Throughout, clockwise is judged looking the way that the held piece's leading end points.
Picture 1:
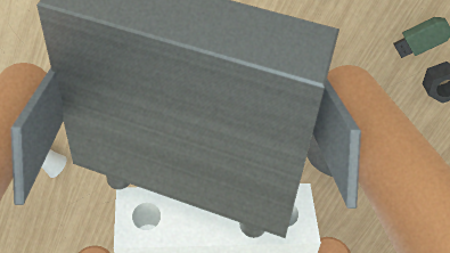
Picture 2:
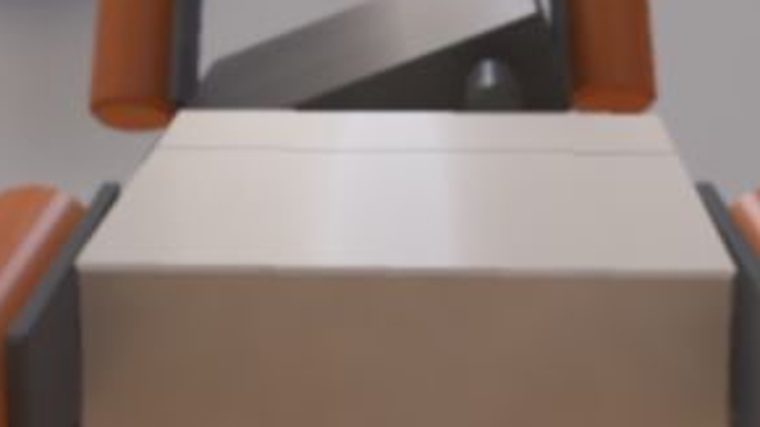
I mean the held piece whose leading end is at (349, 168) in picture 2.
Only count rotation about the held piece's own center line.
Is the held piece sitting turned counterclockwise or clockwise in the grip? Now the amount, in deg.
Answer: clockwise, 20 deg
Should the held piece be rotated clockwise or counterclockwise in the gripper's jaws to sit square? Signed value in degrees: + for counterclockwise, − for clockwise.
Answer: +20
